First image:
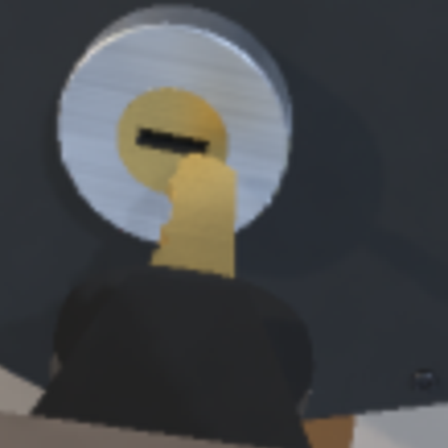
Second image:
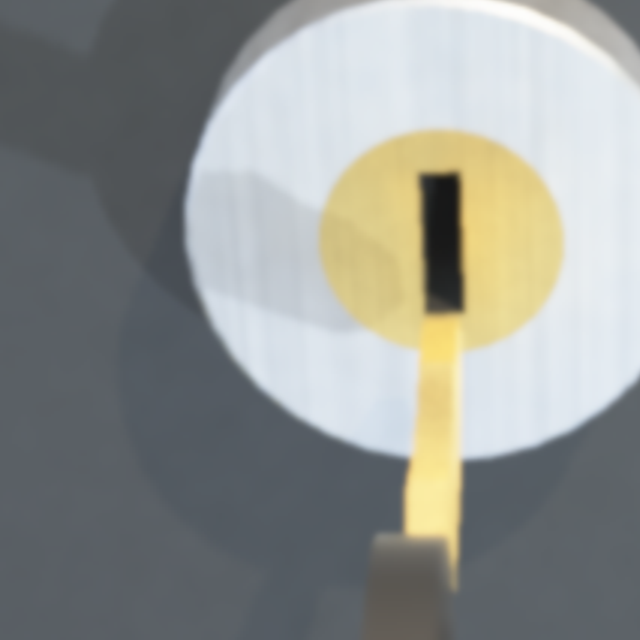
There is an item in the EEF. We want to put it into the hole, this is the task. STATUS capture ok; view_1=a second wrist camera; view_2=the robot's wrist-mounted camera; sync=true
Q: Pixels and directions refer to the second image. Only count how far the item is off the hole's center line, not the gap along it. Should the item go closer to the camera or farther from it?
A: Closer
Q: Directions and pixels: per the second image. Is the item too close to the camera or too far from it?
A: Too far
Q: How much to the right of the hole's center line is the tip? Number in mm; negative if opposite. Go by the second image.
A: 0.4
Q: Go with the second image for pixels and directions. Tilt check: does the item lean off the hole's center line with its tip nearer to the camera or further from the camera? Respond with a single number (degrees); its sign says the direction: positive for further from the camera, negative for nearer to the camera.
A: -5
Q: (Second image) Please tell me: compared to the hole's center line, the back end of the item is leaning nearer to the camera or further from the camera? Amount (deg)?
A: further, 5°
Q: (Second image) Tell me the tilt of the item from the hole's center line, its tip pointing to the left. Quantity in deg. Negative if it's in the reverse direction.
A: 0
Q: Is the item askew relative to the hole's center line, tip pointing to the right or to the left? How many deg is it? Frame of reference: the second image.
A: 0°
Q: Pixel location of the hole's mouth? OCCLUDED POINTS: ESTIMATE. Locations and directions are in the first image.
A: (172, 143)
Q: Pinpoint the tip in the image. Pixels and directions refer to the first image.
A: (200, 162)
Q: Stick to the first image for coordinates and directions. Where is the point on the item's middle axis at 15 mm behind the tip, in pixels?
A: (195, 219)
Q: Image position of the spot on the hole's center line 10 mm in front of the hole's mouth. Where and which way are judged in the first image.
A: (160, 175)
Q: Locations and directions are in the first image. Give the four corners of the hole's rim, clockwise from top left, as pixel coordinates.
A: (137, 126), (209, 141), (206, 159), (135, 145)
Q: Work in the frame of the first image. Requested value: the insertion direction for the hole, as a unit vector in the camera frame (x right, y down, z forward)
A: [0.07, -0.56, 0.82]
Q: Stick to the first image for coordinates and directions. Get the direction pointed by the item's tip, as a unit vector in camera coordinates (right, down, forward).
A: [-0.02, -0.58, 0.81]
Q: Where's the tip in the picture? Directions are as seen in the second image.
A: (443, 337)
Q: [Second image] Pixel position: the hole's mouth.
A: (442, 243)
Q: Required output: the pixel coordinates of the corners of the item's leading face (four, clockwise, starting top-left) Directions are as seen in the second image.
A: (425, 318), (459, 317), (461, 355), (427, 356)
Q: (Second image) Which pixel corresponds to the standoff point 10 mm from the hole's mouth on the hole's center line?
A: (437, 318)
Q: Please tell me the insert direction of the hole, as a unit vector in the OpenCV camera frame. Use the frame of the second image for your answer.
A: [-0.06, -0.49, 0.87]
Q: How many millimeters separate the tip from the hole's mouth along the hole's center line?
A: 4.0 mm
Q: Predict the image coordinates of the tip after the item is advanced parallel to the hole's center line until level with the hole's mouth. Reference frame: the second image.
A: (445, 307)
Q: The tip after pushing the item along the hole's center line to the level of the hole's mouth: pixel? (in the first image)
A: (204, 149)
